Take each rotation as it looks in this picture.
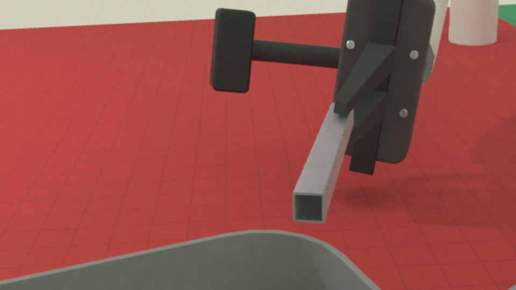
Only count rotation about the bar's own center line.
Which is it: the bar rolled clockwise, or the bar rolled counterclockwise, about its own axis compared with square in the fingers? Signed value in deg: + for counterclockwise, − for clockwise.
+8
